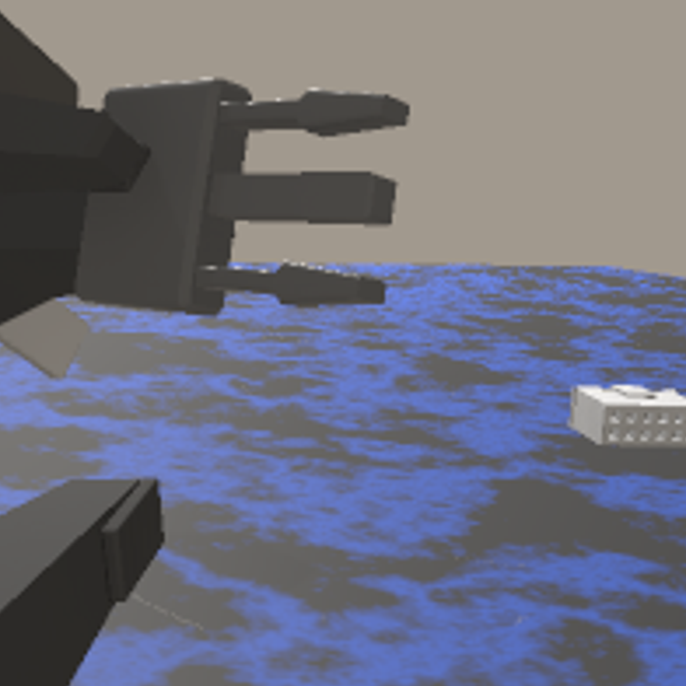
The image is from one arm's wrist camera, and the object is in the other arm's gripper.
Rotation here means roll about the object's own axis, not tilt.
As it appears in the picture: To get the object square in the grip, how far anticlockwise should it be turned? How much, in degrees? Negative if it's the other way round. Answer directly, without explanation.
-24
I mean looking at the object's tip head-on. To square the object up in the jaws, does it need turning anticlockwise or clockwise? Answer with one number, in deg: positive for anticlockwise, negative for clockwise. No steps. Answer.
-24
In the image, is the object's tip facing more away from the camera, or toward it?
Toward
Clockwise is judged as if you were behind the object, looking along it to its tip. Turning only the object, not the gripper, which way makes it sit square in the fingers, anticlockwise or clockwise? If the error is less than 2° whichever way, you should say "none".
Anticlockwise
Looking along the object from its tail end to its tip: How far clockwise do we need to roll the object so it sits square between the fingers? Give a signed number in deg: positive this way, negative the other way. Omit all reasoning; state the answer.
-24
